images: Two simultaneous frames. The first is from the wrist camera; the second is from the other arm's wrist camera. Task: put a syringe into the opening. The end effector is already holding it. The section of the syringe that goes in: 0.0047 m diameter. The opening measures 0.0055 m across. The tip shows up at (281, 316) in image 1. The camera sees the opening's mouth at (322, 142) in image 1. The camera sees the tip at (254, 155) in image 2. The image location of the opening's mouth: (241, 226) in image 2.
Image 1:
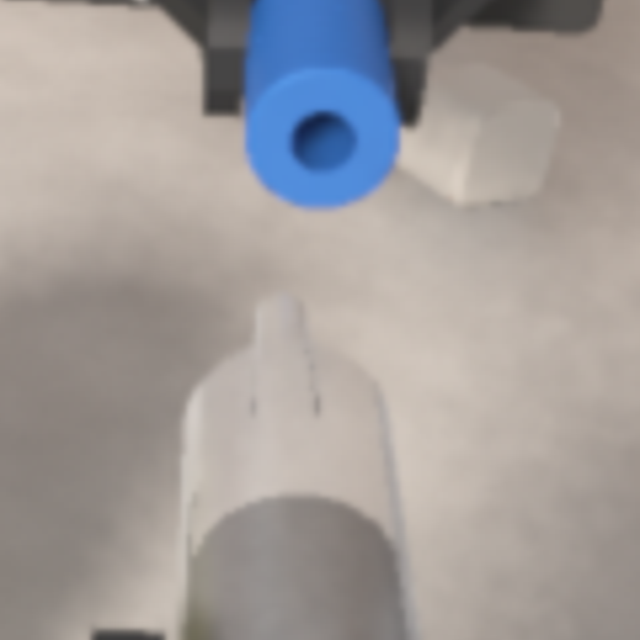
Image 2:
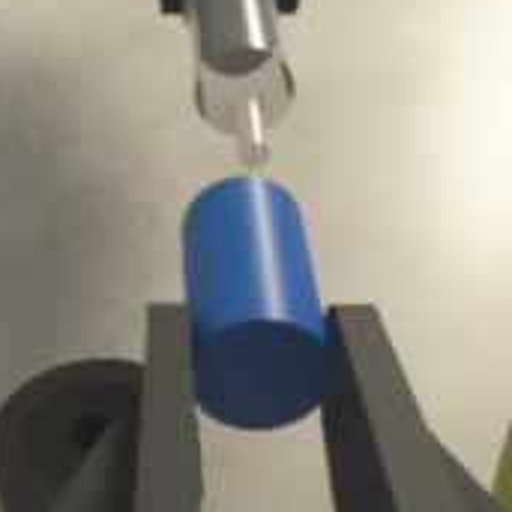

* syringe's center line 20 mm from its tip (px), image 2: (242, 80)
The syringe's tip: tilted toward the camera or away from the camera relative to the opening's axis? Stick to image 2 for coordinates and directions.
away
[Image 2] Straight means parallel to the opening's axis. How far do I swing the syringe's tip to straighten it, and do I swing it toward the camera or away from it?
2°, toward the camera
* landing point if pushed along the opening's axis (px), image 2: (271, 258)
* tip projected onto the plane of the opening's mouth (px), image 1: (278, 183)
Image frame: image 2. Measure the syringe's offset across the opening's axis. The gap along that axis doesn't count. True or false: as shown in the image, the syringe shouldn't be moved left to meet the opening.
False
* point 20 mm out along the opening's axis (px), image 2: (230, 136)
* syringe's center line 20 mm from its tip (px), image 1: (288, 460)
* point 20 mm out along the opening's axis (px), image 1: (330, 256)
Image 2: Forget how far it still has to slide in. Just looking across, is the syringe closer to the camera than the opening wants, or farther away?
farther away
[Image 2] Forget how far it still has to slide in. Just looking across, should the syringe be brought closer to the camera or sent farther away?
closer
